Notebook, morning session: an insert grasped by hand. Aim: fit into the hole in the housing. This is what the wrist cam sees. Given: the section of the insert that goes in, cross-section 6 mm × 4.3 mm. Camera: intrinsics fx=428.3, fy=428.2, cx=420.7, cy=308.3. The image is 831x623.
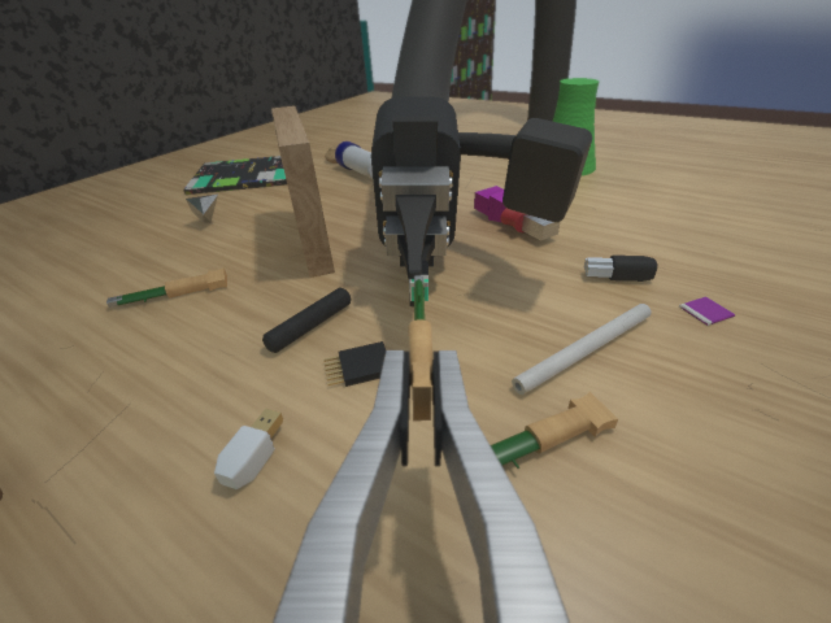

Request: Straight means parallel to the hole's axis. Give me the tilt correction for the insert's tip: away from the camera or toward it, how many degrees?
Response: Away from the camera, 5°
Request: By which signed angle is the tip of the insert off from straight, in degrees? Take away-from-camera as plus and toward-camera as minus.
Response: -5°
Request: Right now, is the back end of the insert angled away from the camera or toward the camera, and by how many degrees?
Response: Away from the camera, 5 degrees
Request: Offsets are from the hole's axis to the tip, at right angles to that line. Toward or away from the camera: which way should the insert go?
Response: Away from the camera
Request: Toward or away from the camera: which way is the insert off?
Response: Toward the camera
